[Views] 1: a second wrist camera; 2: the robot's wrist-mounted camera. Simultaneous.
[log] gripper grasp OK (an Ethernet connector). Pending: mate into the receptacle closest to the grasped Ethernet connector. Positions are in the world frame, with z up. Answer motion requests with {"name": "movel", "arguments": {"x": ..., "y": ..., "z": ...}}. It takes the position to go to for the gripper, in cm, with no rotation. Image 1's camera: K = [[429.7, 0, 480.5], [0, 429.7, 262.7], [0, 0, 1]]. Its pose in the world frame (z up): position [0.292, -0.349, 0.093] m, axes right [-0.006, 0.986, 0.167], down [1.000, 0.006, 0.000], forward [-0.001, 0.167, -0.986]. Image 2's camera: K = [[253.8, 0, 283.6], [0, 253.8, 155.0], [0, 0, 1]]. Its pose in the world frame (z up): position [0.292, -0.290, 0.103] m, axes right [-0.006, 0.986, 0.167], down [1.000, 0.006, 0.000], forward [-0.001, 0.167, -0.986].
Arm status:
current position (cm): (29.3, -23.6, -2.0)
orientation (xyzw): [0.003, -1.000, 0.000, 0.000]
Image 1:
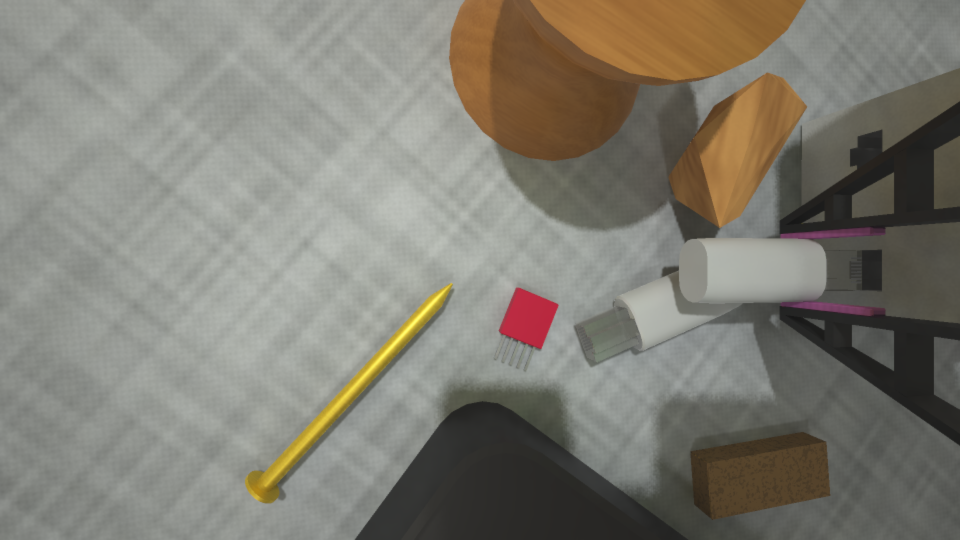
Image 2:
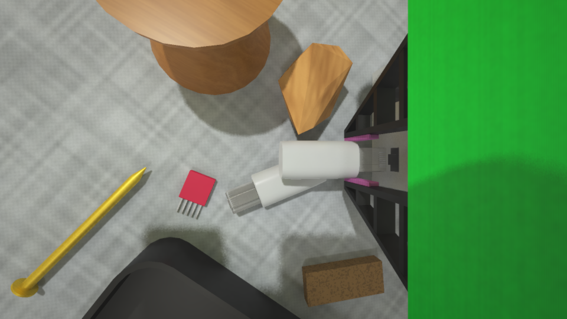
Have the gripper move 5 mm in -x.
{"name": "movel", "arguments": {"x": 28.8, "y": -23.6, "z": -2.0}}

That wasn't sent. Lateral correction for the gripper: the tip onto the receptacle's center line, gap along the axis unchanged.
{"name": "movel", "arguments": {"x": 29.3, "y": -23.6, "z": -2.0}}
